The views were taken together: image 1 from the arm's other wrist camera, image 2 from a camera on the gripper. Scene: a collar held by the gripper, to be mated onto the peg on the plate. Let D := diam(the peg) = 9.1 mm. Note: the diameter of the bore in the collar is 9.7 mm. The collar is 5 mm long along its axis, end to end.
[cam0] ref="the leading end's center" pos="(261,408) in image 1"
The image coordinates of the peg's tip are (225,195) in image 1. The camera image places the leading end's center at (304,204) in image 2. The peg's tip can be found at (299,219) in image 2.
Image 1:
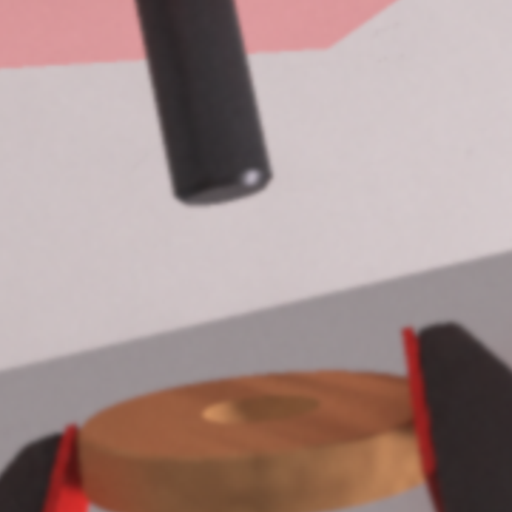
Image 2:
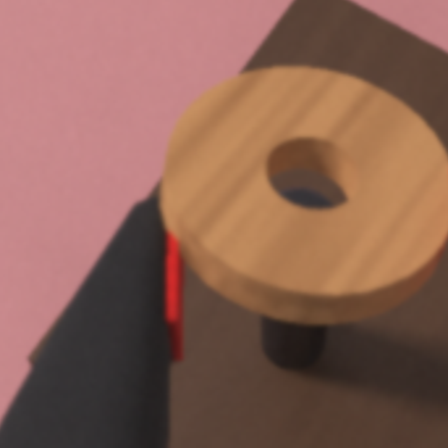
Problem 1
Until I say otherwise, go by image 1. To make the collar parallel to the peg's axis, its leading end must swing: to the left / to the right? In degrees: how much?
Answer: Left, 7 deg
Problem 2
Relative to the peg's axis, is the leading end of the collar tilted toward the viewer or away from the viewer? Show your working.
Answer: If it were straight, the collar would be seen about 87° from end-on
It's seen about 102° from end-on
Its back end leans 102 - 87 = 15° away from the viewer, so its leading end points toward the viewer
=> Toward
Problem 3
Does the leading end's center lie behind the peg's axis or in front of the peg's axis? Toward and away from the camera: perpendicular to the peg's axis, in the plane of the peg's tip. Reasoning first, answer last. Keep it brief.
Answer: Image 1: leading end at (261,408), peg at (225,195)
Image 2: leading end at (304,204), peg at (299,219)
Let g be the gap along the axis, d the offset away from image 1's camera, and s the offset to the right in image 1
s ≈ -0.6 mm
In image 1 it looks 17.6 mm out along the axis: 0.98 g + 0.19 d = 17.6
In image 2 it looks 1.5 mm out along the axis: 0.41 g + 0.91 d + 0.02 s = 1.5
Solving: g = 19.3 mm, d = -7.0 mm
=> In front
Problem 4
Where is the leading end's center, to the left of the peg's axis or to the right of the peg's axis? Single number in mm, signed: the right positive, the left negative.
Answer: -0.6
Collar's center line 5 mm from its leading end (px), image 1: (267,469)
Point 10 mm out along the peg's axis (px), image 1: (248,305)
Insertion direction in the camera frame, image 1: [-0.21, -0.95, 0.23]
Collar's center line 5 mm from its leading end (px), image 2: (312,172)
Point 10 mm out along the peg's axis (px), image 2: (301,181)
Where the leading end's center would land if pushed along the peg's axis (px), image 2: (300,276)
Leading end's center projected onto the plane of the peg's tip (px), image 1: (214,181)
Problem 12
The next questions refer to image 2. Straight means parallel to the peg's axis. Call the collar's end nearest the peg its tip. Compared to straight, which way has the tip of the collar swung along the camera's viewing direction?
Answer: Toward the camera
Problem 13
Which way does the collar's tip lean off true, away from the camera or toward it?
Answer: Toward
